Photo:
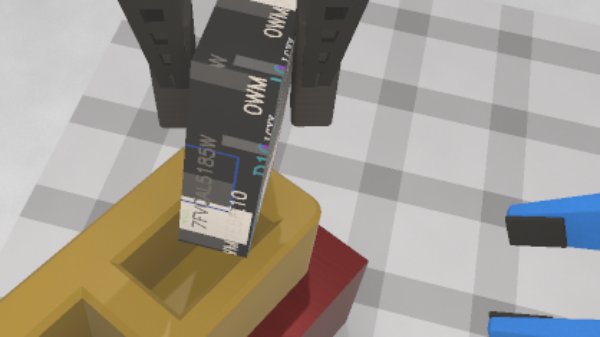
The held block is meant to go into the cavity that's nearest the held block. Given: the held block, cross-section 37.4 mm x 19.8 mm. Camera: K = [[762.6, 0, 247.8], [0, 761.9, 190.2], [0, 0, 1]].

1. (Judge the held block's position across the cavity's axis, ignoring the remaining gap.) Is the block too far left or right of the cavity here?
right

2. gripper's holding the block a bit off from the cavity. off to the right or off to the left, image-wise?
to the right

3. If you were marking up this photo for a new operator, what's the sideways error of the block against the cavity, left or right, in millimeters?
Right, 8.4 mm

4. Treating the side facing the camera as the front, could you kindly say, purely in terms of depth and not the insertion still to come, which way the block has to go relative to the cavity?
Toward the front

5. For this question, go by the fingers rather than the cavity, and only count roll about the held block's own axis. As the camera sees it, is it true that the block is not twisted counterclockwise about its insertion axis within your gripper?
Yes

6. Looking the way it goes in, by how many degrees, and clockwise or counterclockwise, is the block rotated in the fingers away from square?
It's rotated 14° clockwise away from square.

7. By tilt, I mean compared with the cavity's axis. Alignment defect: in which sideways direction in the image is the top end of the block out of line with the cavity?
Right

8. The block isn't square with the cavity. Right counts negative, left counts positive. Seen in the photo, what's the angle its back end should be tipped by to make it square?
3°

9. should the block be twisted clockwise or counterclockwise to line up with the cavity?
clockwise

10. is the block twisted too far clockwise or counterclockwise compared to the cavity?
counterclockwise

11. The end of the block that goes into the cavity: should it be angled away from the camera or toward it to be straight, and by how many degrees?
Away from the camera, 5°

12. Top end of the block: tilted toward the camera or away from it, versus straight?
Away

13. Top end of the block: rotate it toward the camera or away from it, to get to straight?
Toward
